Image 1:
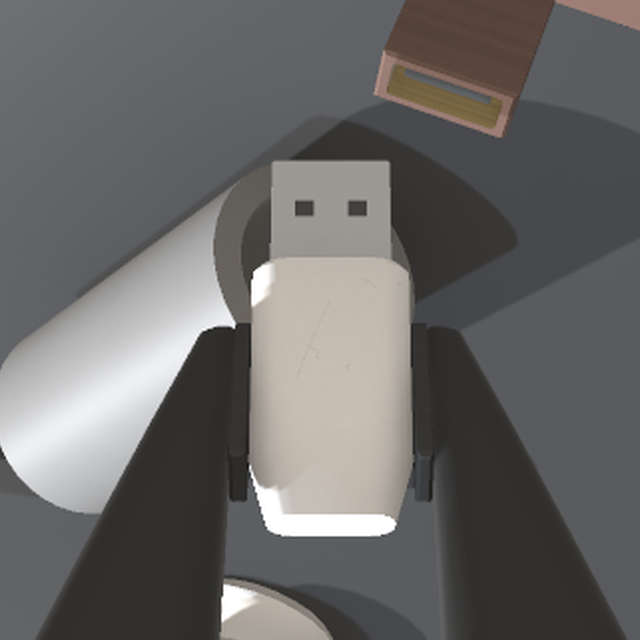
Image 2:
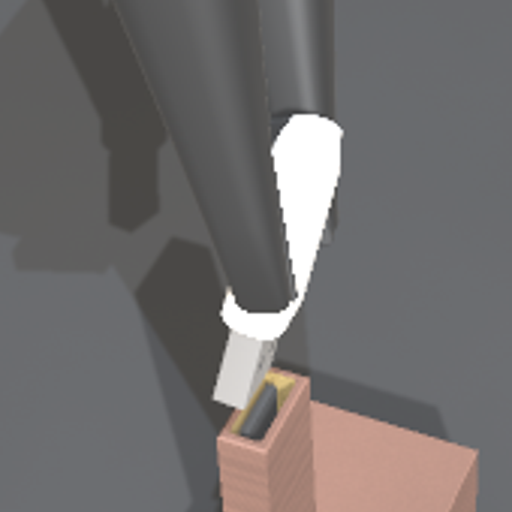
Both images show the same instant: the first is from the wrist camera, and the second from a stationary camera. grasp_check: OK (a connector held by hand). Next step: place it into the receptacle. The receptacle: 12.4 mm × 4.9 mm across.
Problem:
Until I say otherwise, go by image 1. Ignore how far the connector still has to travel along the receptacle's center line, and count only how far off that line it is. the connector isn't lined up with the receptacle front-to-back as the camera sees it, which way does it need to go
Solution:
forward, toward the camera

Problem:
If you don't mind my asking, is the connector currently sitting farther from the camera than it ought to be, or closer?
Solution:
farther

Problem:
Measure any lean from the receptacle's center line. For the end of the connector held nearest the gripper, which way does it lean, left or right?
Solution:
right

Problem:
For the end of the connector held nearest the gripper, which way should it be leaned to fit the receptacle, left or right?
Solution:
left

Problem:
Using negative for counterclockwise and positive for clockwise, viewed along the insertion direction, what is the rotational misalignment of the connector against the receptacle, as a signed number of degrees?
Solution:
-6°

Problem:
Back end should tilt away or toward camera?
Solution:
toward

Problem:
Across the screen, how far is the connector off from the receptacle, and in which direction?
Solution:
7.9 mm to the left
